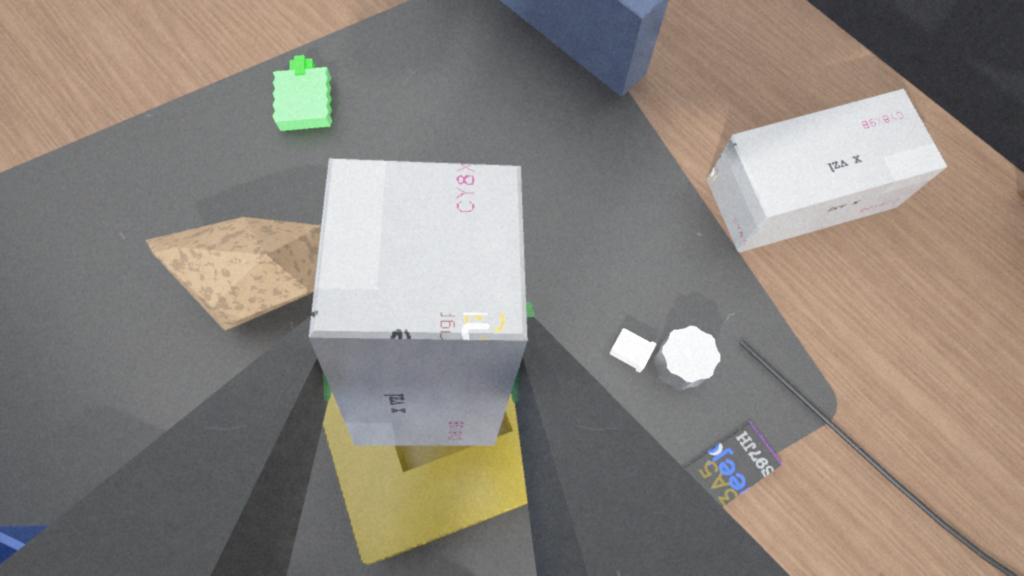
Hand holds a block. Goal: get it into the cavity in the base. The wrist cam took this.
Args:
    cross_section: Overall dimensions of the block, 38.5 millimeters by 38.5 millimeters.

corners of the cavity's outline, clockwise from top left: [369, 364], [474, 326], [513, 431], [403, 472]
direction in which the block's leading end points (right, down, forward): [-0.10, 0.44, 0.89]
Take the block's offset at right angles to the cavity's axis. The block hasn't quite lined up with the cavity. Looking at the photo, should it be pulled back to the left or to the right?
It should be pulled back to the left.
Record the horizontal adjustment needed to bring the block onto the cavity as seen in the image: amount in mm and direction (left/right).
2.3 mm left
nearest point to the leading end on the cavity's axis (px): [420, 361]
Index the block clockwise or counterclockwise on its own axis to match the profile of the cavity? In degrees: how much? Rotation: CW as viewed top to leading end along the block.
counterclockwise, 19°
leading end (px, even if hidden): [427, 380]
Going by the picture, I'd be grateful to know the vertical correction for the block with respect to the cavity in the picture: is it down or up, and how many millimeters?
Up, 5.7 mm
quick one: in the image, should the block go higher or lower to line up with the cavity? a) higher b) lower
a
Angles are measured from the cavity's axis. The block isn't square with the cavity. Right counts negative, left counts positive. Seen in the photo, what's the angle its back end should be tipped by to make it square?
5°
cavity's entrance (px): [440, 397]
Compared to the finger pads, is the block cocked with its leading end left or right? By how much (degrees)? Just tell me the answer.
0°
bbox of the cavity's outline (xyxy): [369, 326, 513, 472]
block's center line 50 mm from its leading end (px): [425, 308]
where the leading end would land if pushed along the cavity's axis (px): [445, 412]
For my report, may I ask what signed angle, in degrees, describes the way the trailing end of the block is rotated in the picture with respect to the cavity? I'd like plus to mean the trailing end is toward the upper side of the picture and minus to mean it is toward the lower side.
+8°
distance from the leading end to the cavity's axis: 6.1 mm
